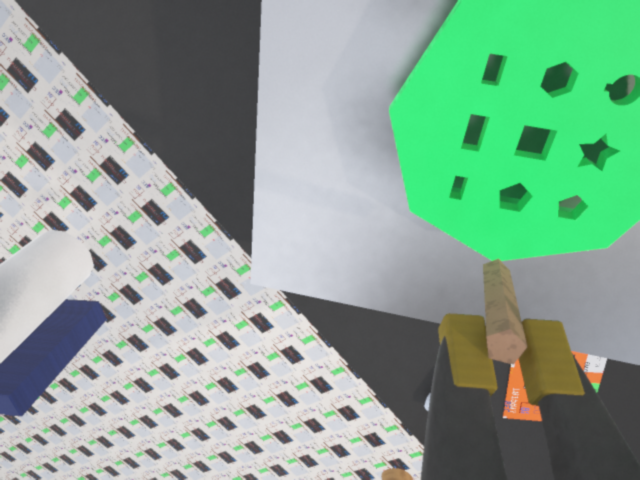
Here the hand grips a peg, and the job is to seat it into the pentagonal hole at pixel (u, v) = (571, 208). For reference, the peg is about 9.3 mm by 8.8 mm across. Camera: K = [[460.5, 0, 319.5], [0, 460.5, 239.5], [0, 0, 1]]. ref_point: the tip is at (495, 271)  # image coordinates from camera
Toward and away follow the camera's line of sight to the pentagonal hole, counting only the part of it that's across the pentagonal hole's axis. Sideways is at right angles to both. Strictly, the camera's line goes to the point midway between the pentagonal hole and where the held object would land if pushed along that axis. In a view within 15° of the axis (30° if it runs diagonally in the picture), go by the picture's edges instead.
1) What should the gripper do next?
Swing the peg's back end 17 degrees away from the viewer, pivoting on its tip. Roll it 3 degrees clockwise, as seen from its back end. Move the peg 3.11 cm to the right and 0.37 cm toward the viewer. Then push it straight in.

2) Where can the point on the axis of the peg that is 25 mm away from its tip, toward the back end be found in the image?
(498, 296)

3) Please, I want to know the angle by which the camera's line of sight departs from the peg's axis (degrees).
18

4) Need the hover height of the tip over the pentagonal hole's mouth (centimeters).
1.74

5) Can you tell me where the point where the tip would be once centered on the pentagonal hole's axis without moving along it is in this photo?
(586, 232)

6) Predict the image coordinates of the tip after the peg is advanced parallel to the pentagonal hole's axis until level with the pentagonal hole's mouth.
(489, 245)

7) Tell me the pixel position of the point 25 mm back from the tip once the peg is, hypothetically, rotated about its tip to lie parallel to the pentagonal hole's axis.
(506, 316)
